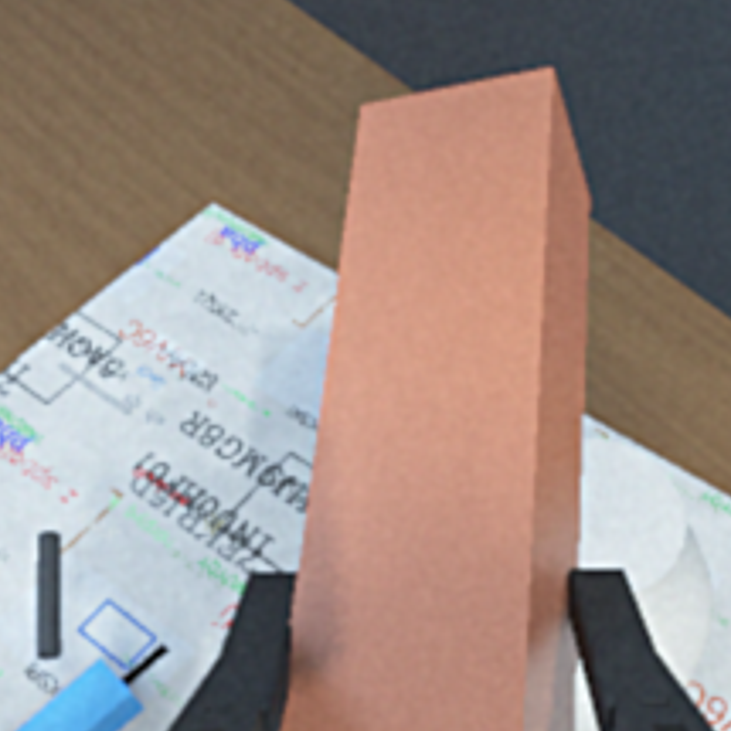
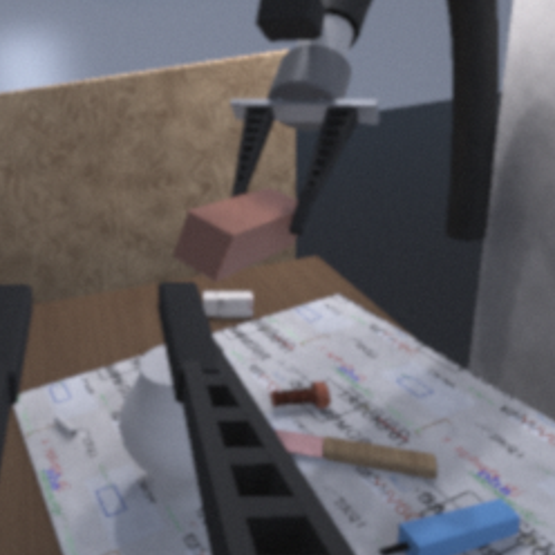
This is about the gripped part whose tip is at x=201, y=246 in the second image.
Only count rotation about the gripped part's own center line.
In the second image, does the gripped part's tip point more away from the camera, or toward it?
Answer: toward
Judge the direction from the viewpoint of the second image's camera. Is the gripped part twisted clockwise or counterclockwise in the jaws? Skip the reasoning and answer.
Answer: clockwise
